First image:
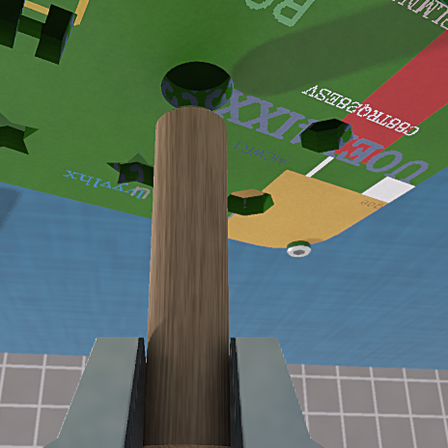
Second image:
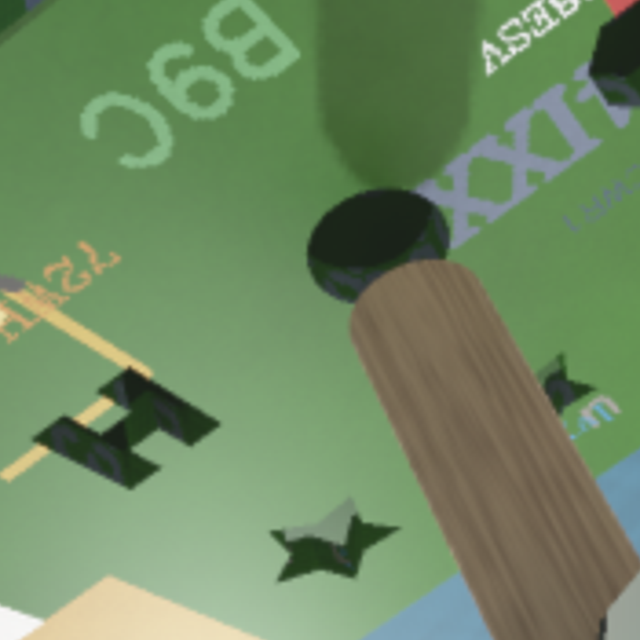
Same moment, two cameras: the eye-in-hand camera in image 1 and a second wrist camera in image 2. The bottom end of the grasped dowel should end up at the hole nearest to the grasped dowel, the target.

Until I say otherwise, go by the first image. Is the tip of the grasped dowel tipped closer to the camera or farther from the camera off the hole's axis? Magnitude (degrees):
Closer, 3°
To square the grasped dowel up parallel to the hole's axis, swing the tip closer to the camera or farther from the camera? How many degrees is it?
Farther, 3°
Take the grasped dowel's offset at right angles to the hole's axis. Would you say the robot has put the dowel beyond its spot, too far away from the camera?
Yes
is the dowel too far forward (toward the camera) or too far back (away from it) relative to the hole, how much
too far back, 1.9 mm
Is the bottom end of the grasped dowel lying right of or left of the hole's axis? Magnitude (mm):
Left, 1.0 mm
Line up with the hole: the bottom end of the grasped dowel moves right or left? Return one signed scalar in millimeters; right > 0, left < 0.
1.0
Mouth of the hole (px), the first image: [197, 88]
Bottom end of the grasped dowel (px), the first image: [191, 122]
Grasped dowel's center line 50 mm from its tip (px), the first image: [187, 409]
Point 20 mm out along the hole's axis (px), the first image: [196, 183]
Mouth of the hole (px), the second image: [380, 249]
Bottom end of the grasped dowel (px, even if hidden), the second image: [413, 305]
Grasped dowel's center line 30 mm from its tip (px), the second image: [548, 562]
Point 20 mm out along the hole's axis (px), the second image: [449, 401]
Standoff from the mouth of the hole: 6.0 mm
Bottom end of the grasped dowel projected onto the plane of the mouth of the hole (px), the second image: [393, 262]
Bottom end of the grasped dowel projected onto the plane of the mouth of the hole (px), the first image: [191, 96]
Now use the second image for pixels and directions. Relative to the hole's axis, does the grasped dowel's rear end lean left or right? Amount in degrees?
Right, 2°
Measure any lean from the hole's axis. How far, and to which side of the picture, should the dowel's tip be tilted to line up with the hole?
2° to the right
